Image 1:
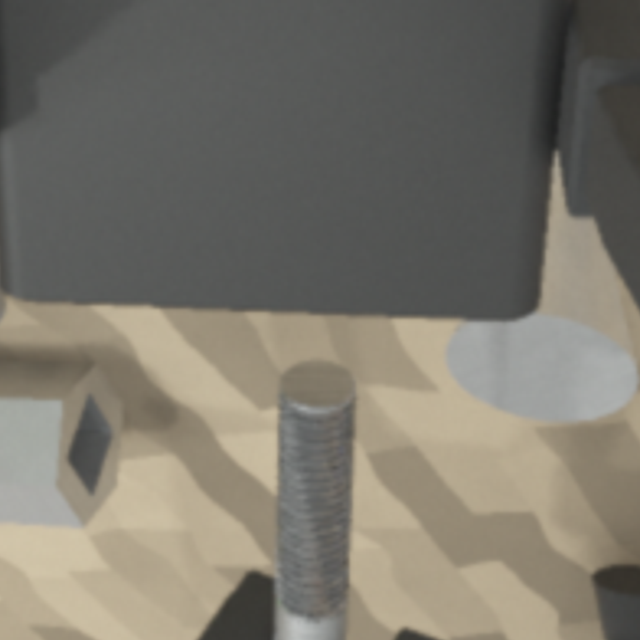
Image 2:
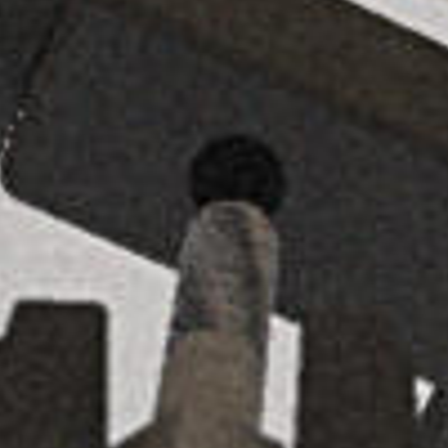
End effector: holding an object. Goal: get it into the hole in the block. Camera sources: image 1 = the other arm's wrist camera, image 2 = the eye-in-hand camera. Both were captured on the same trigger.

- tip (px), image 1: [317, 383]
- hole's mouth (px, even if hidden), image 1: [324, 254]
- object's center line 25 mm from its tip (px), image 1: [311, 628]
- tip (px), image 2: [231, 243]
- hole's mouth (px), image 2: [236, 182]
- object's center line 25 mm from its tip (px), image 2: [208, 407]
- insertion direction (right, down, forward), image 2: [0.02, -0.45, 0.89]
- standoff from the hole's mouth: 11.6 mm
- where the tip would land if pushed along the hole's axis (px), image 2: [240, 182]
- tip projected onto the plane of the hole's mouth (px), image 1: [321, 253]
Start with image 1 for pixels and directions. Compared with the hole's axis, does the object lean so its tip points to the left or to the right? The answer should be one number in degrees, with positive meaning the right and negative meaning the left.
0
